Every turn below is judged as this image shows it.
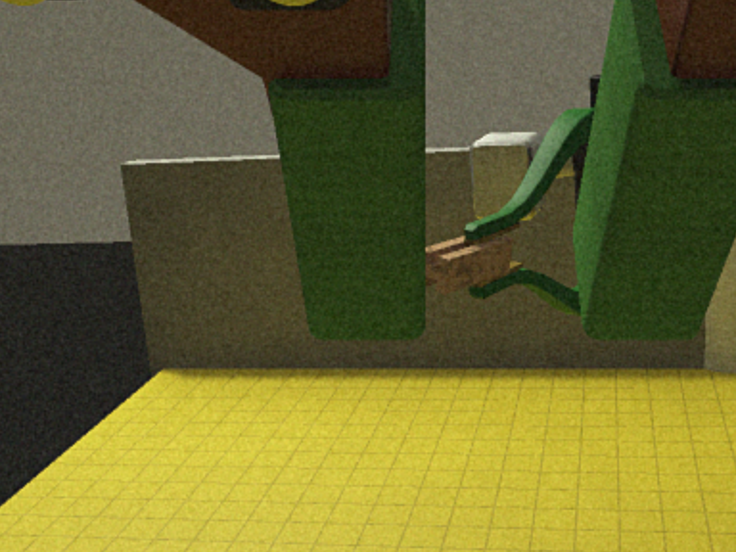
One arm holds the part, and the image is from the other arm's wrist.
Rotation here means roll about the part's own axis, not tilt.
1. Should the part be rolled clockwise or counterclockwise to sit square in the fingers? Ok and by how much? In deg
Counterclockwise, 10.7°
